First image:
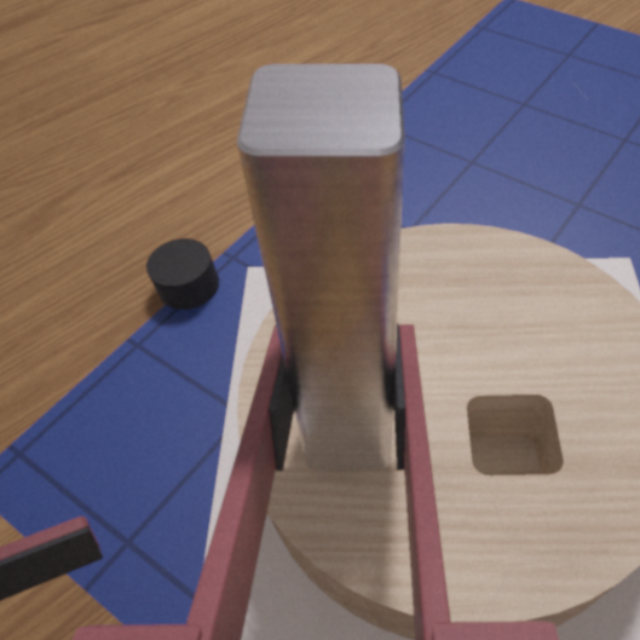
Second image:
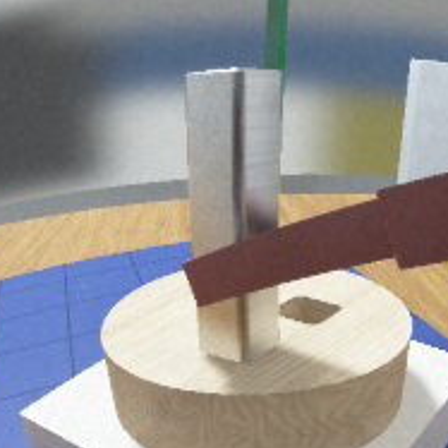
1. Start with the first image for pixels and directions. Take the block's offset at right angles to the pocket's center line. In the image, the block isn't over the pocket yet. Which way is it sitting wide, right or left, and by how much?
Left, 40 mm
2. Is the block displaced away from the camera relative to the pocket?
No
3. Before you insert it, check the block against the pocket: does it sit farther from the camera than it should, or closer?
Closer
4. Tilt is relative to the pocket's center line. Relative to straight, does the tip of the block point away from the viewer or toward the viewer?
toward
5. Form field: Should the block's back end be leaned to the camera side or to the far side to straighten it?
The back end should be leaned 2.6° to the camera side.
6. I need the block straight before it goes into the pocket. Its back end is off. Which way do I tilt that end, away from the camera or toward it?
Toward the camera.
